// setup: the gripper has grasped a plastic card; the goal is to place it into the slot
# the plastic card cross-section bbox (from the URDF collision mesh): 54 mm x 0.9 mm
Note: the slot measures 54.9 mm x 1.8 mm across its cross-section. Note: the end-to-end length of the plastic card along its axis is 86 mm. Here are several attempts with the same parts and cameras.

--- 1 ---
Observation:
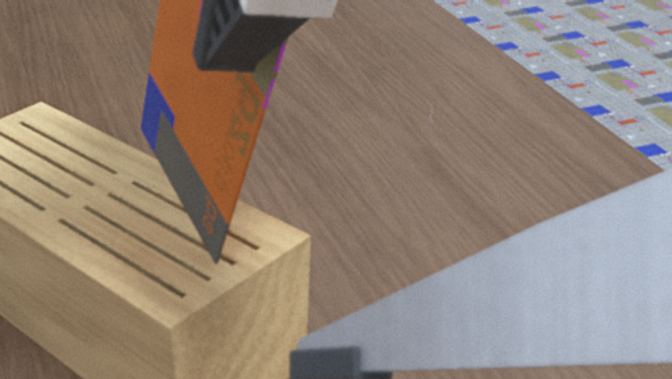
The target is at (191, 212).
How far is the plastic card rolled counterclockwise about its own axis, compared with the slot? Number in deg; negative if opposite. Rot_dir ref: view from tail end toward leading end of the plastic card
-18
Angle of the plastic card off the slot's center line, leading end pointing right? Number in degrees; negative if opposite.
-13

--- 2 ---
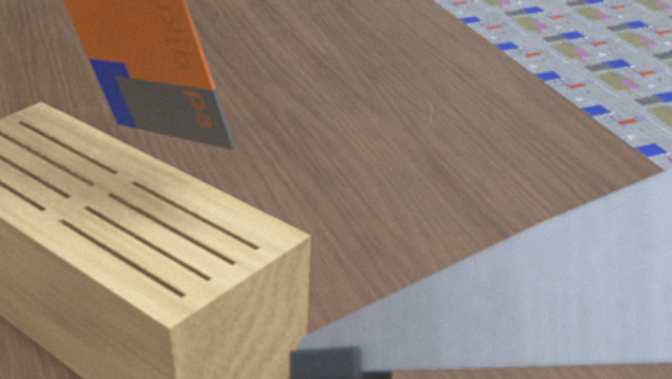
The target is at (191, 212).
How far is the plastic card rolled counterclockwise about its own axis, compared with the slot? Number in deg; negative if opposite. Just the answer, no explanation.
-2
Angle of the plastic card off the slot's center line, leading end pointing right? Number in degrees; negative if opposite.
15

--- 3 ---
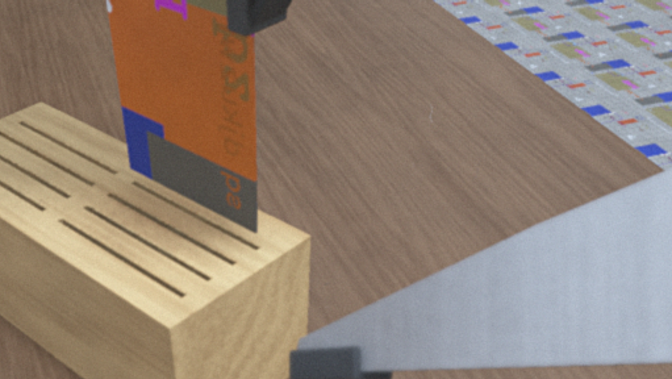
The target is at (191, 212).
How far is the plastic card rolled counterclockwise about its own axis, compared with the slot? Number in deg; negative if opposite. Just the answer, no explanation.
0
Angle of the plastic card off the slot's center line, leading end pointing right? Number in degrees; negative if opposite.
0

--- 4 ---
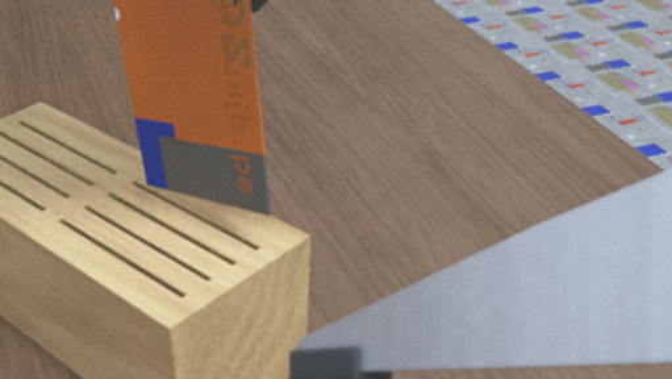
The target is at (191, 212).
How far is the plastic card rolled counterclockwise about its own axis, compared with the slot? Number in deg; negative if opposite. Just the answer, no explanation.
-2
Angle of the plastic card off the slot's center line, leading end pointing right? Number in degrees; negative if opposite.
4

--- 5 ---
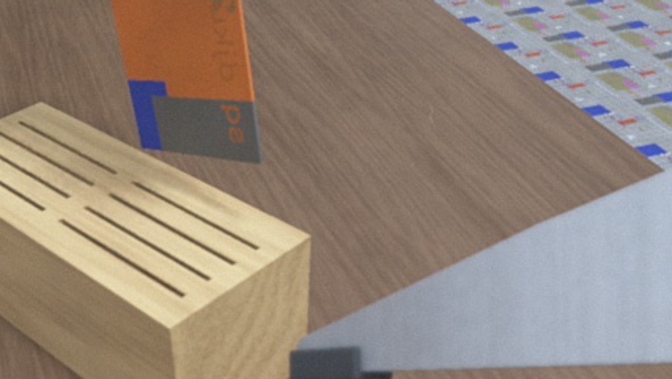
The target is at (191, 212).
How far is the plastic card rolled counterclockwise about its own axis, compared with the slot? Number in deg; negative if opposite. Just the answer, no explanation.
-1
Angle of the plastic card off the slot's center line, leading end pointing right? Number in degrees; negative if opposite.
6

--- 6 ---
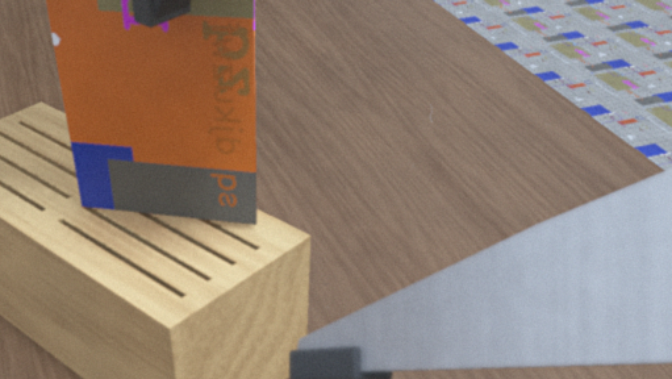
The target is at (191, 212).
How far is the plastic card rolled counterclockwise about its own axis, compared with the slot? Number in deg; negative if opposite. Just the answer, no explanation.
30
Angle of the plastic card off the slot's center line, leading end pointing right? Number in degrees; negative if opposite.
-1

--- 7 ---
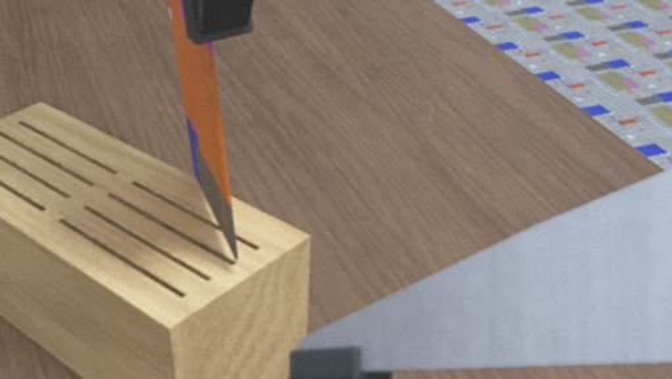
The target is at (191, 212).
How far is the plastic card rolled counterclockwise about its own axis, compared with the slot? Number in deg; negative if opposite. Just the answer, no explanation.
-31
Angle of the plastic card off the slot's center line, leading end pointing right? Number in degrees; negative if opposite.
4
